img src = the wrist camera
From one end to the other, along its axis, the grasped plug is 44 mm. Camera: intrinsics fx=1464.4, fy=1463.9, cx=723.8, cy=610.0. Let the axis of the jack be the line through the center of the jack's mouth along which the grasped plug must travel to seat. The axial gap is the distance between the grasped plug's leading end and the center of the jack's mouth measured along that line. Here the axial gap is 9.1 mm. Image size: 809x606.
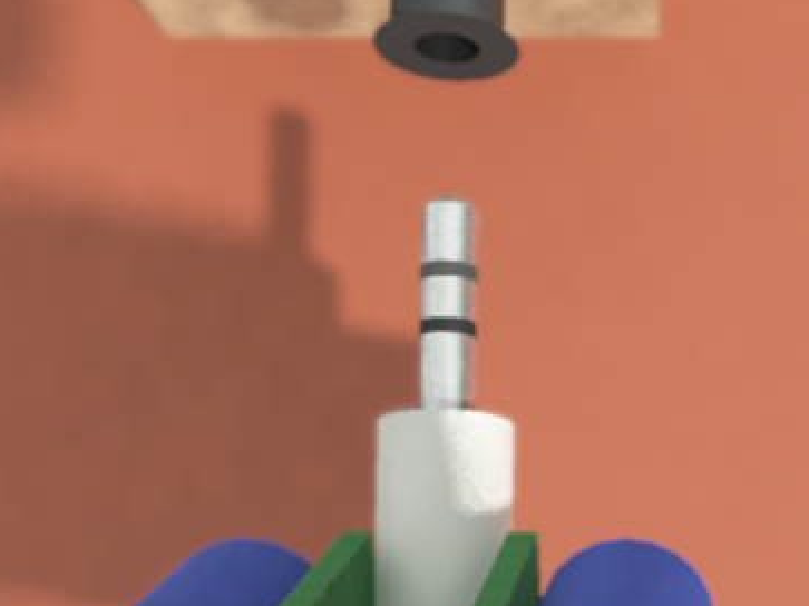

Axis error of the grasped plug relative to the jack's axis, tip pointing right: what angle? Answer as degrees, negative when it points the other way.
0
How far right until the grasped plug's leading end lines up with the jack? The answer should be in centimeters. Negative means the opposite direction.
-0.04
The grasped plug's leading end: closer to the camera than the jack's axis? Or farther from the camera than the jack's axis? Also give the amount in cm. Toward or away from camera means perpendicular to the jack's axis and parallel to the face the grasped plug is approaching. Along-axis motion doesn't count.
farther, 0.20 cm
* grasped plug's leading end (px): (450, 203)
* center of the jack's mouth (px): (447, 47)
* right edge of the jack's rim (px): (480, 50)
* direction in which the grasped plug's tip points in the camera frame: [0.00, -1.00, 0.08]
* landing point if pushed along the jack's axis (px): (453, 63)
